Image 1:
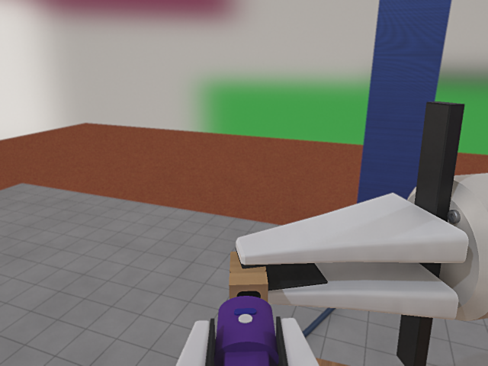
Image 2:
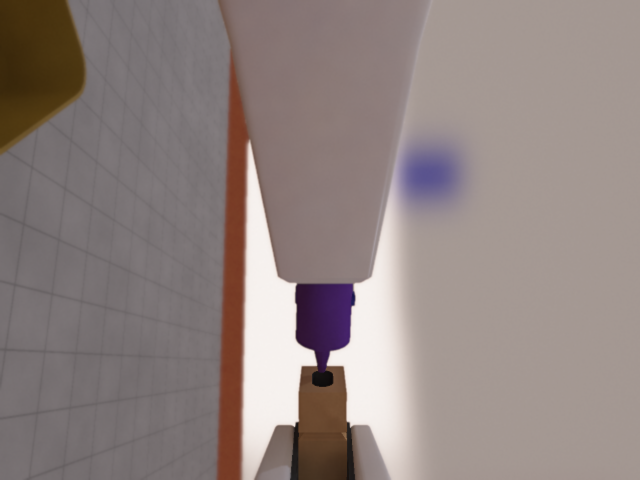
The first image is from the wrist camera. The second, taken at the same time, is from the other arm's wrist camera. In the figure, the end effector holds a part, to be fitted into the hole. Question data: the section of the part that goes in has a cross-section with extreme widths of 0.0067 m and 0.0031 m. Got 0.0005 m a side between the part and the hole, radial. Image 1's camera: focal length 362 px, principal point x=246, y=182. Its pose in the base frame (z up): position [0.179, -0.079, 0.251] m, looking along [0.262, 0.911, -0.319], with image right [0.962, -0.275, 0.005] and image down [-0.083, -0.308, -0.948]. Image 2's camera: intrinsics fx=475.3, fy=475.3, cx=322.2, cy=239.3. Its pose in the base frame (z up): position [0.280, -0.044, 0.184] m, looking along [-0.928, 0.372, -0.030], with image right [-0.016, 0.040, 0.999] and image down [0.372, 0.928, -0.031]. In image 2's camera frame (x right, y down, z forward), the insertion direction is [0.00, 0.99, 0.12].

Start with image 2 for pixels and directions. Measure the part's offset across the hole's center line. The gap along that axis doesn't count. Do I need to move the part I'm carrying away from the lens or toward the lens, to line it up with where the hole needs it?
I need to move it toward the lens.
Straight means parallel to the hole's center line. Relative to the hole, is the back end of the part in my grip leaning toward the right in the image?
Yes
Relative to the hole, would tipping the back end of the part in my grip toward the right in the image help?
No
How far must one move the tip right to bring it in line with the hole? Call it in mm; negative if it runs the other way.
0
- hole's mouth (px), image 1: x=248, y=296
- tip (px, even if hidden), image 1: x=245, y=299
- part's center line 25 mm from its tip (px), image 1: x=246, y=356
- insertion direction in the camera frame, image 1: [-0.02, -0.29, 0.96]
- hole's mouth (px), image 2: x=322, y=378
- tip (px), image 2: x=321, y=369
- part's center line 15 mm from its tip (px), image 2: x=324, y=292
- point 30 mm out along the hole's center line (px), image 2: x=322, y=219
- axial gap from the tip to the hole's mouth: 1 mm
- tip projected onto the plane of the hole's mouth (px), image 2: x=321, y=375
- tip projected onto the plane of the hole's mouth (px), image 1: x=244, y=297
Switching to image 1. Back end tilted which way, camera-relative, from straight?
Toward the camera.
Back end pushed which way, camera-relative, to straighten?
Away from the camera.
